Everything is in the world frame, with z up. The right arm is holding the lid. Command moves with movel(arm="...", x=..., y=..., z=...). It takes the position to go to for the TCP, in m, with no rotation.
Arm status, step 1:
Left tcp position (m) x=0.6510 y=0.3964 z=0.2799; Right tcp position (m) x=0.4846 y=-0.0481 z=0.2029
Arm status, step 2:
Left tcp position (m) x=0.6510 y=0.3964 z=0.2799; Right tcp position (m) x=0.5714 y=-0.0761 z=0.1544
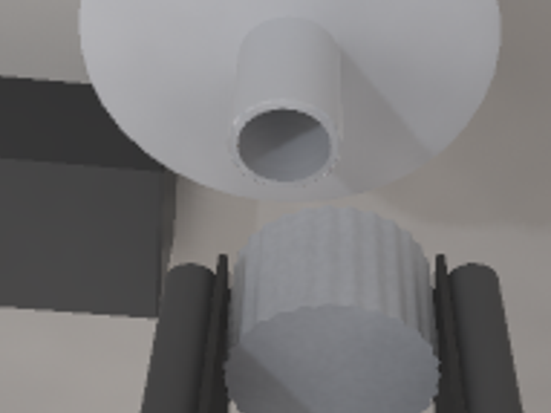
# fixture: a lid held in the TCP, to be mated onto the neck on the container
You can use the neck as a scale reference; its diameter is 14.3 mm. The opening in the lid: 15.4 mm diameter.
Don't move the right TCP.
movel(arm="right", x=0.5714, y=-0.0761, z=0.1544)
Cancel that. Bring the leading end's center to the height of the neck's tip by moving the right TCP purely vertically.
movel(arm="right", x=0.5714, y=-0.0761, z=0.1288)
